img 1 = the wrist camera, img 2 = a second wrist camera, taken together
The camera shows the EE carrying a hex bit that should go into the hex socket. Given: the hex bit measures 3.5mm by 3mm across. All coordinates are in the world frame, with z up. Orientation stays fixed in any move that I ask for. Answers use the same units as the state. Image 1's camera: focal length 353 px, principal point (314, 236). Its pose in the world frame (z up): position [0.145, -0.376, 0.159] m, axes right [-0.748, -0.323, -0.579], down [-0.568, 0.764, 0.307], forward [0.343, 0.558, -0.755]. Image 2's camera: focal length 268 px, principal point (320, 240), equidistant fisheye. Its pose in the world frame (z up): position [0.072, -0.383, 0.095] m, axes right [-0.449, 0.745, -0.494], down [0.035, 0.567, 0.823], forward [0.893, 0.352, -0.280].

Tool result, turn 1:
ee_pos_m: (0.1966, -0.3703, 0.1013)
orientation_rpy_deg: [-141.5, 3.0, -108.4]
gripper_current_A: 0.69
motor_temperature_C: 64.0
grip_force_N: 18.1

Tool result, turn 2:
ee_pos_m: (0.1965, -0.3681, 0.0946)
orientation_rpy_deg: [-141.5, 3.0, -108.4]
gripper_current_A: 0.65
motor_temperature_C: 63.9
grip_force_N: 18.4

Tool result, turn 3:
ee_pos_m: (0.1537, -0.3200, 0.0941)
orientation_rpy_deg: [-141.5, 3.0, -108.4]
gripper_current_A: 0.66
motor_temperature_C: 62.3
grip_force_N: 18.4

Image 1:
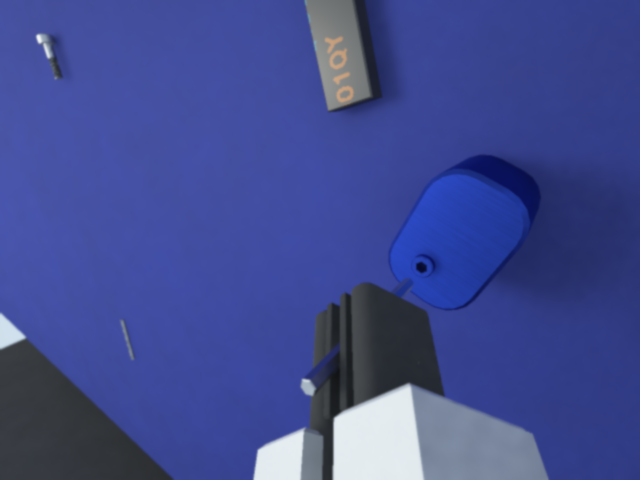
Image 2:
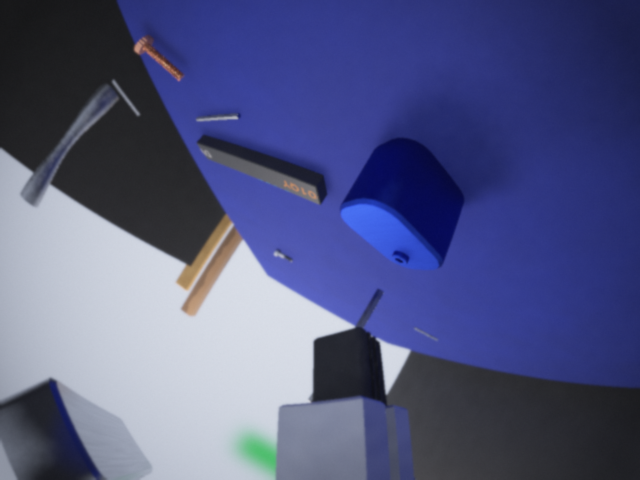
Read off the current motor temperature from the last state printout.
62.3 C

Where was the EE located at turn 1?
(0.1966, -0.3703, 0.1013)

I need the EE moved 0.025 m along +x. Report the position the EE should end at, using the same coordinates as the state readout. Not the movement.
(0.1787, -0.3200, 0.0941)

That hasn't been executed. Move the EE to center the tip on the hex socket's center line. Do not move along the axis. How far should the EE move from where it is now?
(0.0006, 0.0023, 0.0000)
